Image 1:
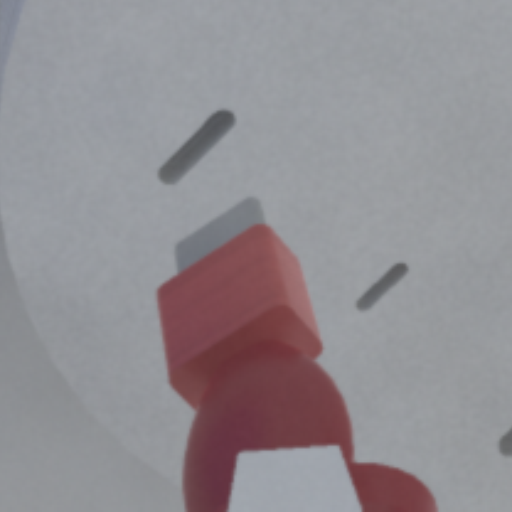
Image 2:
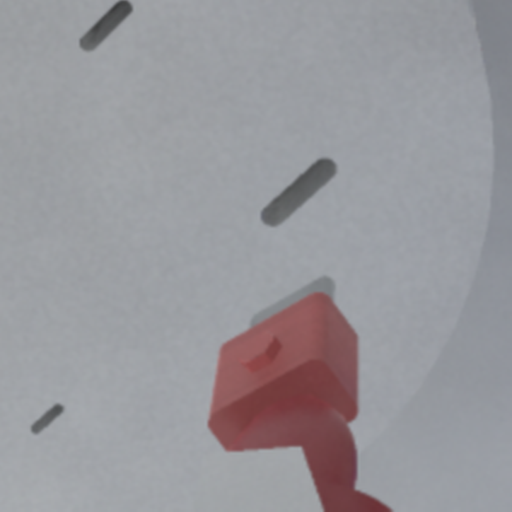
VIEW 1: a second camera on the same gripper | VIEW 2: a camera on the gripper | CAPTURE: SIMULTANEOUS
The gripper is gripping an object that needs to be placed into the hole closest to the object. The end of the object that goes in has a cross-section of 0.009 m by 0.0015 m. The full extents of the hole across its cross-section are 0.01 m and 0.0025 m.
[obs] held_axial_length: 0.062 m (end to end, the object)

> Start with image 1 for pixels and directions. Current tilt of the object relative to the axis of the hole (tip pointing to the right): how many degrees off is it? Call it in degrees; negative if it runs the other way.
-1

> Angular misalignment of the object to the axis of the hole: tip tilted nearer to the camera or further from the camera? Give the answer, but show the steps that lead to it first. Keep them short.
If it were straight, the object would be seen about 34° from end-on
It's seen about 37° from end-on
Its rear end leans 37 - 34 = 3° further from the camera, so its tip points nearer to the camera
=> nearer

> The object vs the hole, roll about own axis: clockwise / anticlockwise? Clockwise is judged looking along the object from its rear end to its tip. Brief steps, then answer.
Across its tip, its midline runs from (177, 251) to (256, 199)
Matched to the hole, that would run from (184, 256) to (249, 194)
So it's rolled about 12° clockwise
=> clockwise

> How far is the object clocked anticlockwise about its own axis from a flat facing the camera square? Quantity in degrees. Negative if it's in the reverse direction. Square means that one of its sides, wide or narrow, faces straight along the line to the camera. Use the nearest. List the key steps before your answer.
Across its tip, its midline runs from (177, 251) to (256, 199)
Square to the camera, that would run from (169, 236) to (263, 215)
So it's rolled about 25° anticlockwise
=> 25

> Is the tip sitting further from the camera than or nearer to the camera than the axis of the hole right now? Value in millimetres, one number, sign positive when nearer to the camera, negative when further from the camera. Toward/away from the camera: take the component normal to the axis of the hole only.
1.7
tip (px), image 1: (216, 225)
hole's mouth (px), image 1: (196, 147)
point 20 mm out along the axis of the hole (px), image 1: (219, 266)
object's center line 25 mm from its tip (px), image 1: (259, 428)
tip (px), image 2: (292, 301)
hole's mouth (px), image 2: (298, 192)
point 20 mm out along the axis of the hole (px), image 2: (293, 306)
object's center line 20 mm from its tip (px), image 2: (281, 432)
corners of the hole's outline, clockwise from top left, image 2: (255, 215), (324, 153), (342, 169), (273, 230)
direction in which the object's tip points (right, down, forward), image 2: [0.07, -0.28, 0.96]
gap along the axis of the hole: 16.5 mm
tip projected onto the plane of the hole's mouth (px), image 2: (296, 208)
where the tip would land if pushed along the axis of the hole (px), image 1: (198, 131)

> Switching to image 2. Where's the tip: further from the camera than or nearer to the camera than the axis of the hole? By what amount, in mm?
further, 1.8 mm

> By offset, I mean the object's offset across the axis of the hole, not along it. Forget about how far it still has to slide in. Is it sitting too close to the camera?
No
